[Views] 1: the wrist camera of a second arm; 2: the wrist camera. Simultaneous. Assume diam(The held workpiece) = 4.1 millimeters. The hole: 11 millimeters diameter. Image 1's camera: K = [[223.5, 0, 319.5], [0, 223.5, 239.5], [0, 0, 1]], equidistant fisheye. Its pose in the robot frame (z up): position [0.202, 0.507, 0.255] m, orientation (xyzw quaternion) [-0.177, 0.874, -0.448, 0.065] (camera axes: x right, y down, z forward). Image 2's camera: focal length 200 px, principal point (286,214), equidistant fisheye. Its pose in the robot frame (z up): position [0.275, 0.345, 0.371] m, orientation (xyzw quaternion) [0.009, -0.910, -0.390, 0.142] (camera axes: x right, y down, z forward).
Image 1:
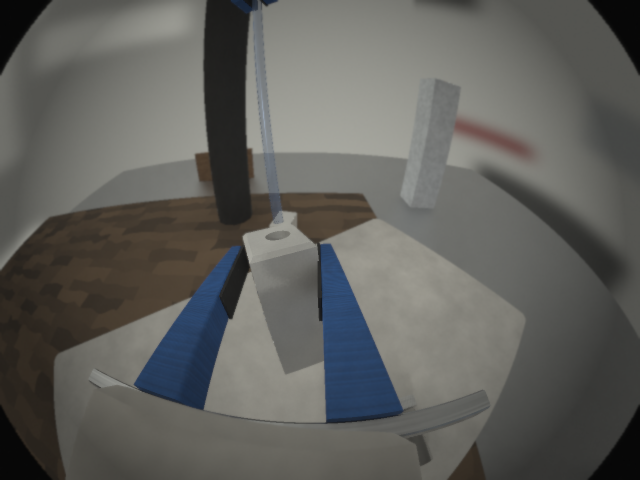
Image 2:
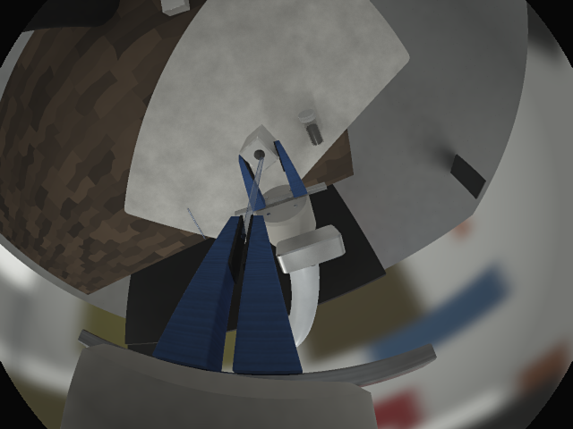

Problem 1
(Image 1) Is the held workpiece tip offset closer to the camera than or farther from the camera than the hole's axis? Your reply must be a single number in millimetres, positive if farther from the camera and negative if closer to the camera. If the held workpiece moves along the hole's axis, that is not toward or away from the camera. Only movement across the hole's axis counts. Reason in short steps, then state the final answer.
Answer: Image 1: tip at (278,222), hole at (277,235)
Image 2: tip at (261,159), hole at (259,154)
Let g be the gap along the axis, d the offset away from image 1's camera, and s the offset to the right in image 1
s ≈ 1.3 mm
In image 1 it looks 5.1 mm out along the axis: 0.94 g + 0.34 d = 5.1
In image 2 it looks 3.6 mm out along the axis: 0.33 g - 0.69 d - 0.65 s = 3.6
Solving: g = 6.6 mm, d = -3.3 mm
=> -3.3
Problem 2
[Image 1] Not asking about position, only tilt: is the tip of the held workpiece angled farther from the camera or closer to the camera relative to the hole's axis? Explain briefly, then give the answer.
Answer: If it were straight, the held workpiece would be seen about 73° from end-on
It's seen about 76° from end-on
Its rear end leans 76 - 73 = 3° farther from the camera, so its tip points closer to the camera
=> closer
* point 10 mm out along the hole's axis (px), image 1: (273,212)
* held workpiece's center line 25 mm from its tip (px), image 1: (269,160)
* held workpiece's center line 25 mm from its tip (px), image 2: (259,168)
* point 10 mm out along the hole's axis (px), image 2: (258,158)
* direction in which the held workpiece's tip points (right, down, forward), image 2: [-0.04, -0.56, 0.83]
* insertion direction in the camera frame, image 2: [-0.06, -0.59, 0.81]
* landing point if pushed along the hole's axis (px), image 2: (262,156)
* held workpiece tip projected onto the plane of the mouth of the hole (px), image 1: (281,237)
